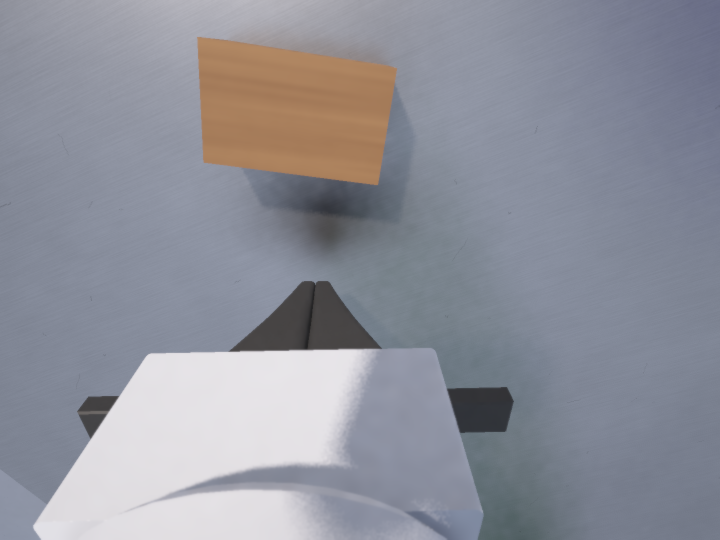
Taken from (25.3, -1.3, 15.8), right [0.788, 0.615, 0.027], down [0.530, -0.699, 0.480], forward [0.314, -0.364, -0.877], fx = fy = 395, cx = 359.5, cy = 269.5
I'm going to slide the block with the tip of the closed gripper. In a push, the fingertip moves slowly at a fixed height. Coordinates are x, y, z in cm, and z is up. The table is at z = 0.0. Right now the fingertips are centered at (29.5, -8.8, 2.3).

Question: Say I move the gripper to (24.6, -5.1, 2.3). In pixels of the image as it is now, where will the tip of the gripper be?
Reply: (260, 143)

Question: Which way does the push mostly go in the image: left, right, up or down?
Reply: up

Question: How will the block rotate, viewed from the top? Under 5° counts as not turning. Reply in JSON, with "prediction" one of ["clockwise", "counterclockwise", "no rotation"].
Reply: {"prediction": "clockwise"}
